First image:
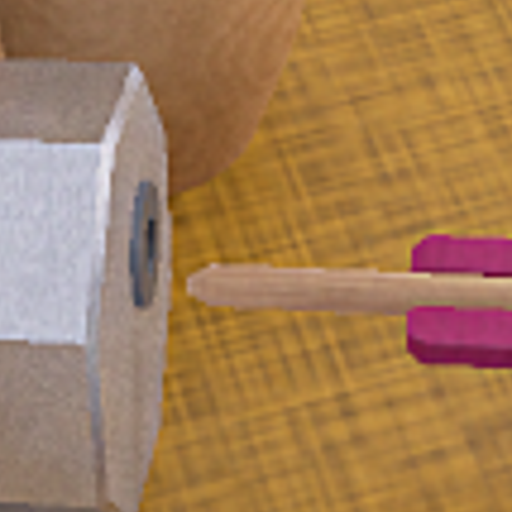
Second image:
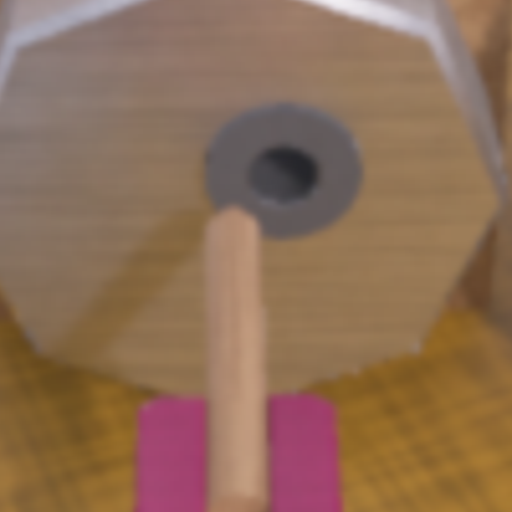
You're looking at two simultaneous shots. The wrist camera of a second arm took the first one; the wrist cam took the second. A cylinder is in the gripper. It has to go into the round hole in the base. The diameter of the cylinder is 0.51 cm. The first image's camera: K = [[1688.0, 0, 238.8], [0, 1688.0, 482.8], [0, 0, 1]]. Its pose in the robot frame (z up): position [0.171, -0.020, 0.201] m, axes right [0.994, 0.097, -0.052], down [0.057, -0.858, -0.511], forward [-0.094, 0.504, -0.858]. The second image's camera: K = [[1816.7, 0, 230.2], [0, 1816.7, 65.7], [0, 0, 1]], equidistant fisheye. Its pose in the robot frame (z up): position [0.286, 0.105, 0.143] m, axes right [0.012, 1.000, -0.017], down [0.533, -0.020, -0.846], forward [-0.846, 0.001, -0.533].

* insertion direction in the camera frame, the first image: [-0.99, -0.06, 0.09]
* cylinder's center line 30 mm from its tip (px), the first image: (432, 295)
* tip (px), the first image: (186, 284)
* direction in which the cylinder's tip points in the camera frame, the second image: [-0.01, -0.53, 0.85]
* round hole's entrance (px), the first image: (150, 245)
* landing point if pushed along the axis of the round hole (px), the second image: (231, 183)
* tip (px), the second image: (232, 213)
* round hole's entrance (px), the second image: (283, 176)
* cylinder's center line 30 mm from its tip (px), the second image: (236, 425)

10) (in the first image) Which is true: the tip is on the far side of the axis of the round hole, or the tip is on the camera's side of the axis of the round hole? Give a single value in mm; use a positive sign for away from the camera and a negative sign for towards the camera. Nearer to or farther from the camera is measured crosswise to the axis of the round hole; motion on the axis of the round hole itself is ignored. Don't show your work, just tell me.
-2.6
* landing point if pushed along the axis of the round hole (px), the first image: (145, 282)
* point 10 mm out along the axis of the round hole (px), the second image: (287, 237)

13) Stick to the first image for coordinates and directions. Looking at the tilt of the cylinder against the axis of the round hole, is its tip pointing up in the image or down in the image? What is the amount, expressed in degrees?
0°
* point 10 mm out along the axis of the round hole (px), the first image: (230, 248)
